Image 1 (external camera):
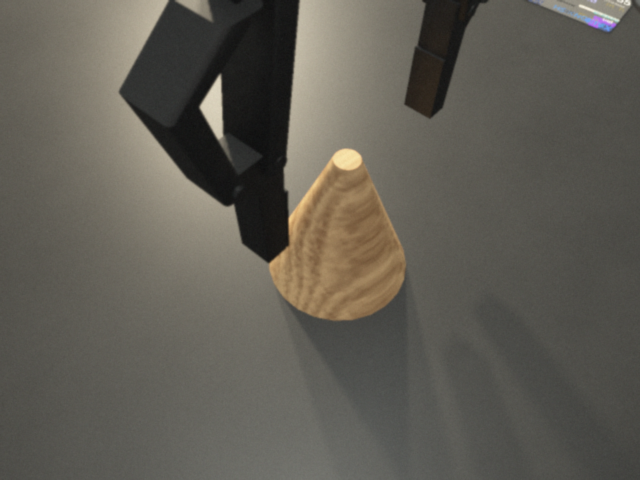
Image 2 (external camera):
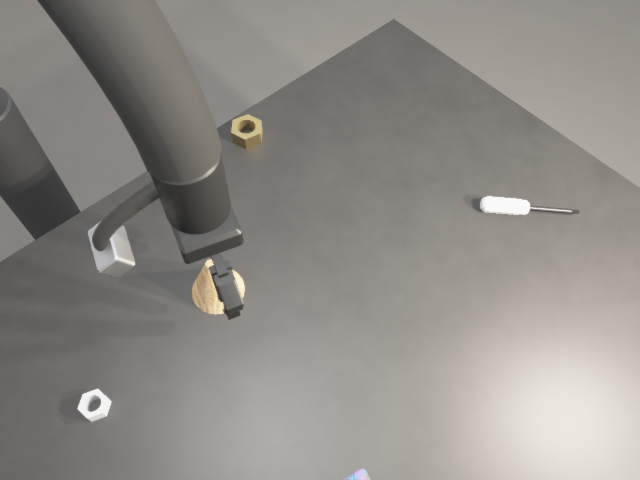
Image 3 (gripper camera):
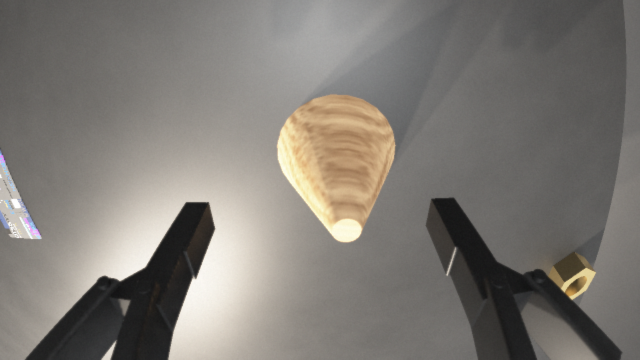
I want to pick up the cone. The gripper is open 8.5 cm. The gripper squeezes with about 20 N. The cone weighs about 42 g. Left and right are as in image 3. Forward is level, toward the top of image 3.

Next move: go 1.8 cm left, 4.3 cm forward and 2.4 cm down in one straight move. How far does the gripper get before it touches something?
All the way
